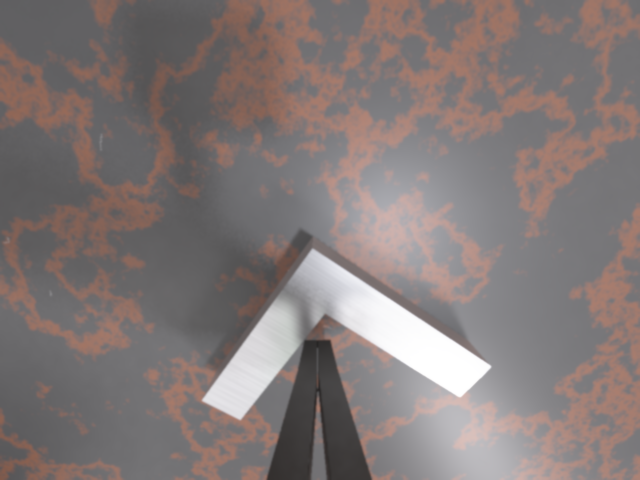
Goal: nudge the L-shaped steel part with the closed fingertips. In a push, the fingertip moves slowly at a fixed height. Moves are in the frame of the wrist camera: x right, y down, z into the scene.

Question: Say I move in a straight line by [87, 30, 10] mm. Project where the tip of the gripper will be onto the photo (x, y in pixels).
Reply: [480, 397]

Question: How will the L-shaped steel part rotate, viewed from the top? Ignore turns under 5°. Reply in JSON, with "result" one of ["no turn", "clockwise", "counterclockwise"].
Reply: {"result": "no turn"}
